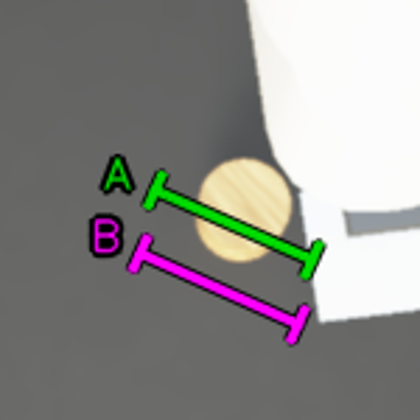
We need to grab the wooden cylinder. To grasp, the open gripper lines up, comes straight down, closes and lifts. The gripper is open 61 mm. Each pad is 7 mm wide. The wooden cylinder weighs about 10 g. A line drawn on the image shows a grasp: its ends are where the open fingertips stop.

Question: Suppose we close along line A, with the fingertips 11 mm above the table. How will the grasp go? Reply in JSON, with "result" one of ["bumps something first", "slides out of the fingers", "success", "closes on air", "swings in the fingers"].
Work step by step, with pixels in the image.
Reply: Open fingertips: (155, 190) and (312, 260)
Way in: clear.
The fingers overlap it by 11 mm from their tips.
Width at the pads: 30 mm
Once gripped, the pads press on it about 5° from head-on.
Weight: about 10 g
Center of mass: (242, 210), 6 mm horizontally from the middle of where it's gripped
The pads can hold that.
Answer: {"result": "success"}
